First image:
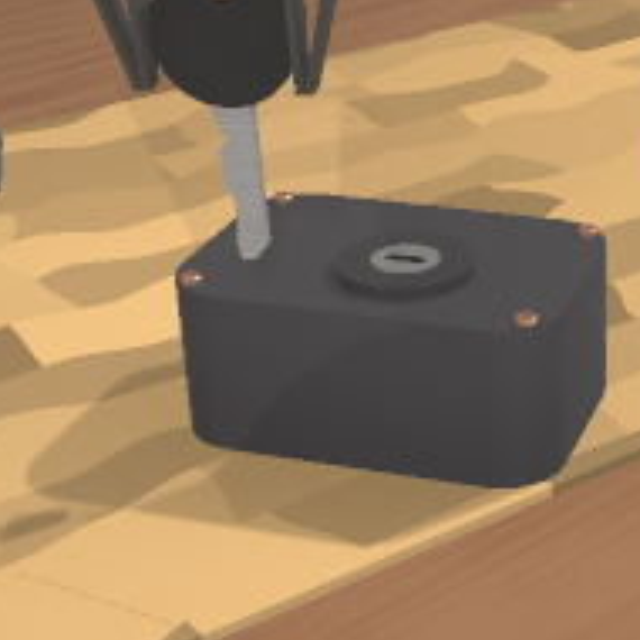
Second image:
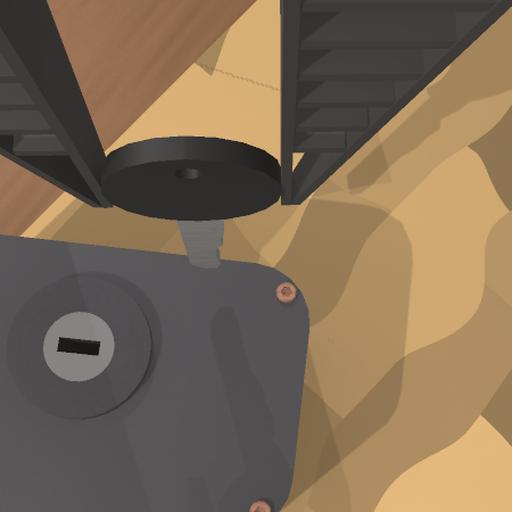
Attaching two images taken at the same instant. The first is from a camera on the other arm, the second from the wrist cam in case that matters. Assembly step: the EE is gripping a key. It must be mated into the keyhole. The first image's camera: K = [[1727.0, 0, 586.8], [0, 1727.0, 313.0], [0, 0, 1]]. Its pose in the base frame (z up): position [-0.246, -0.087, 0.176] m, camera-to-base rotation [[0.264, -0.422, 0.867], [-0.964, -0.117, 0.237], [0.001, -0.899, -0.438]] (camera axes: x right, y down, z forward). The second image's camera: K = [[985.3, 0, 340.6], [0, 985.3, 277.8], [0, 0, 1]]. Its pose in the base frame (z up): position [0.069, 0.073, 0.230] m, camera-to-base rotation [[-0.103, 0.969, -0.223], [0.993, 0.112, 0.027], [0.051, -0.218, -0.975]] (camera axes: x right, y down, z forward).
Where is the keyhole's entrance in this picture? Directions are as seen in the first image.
(405, 258)

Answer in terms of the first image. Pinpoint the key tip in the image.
(250, 256)

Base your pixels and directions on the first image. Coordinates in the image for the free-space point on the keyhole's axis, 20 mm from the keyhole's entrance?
(401, 163)

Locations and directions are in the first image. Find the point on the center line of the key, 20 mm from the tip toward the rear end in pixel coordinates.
(239, 159)

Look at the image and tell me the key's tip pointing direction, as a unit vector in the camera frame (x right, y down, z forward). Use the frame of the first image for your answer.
[0.02, 0.88, 0.47]

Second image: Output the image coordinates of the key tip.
(211, 261)

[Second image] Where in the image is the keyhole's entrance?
(78, 346)

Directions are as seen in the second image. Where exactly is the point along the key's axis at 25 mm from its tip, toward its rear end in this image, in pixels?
(202, 221)

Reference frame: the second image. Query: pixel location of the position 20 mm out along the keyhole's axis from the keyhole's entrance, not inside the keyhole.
(55, 329)

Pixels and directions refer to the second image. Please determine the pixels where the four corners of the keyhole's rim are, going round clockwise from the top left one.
(59, 337), (100, 341), (98, 355), (57, 351)

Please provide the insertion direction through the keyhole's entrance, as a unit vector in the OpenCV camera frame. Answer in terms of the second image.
[-0.05, 0.22, 0.97]

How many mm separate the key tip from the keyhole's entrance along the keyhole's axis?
5.6 mm

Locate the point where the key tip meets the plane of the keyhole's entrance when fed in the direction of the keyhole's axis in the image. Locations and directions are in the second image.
(213, 268)

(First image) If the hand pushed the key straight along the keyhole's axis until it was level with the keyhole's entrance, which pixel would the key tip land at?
(253, 283)

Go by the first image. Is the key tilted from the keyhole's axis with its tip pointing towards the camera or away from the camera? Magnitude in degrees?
2° away

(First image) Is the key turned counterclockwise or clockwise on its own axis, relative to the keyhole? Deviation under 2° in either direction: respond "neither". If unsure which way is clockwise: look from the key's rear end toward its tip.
Counterclockwise

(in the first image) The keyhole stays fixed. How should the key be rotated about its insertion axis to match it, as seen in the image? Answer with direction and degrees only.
clockwise 8 degrees

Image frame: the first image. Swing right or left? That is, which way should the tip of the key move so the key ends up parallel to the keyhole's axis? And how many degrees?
1° left

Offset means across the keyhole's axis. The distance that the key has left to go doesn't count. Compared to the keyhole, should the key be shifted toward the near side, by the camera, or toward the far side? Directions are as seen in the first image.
Toward the far side, 6.9 mm.

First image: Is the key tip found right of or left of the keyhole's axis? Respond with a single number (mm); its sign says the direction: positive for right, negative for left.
-29.5
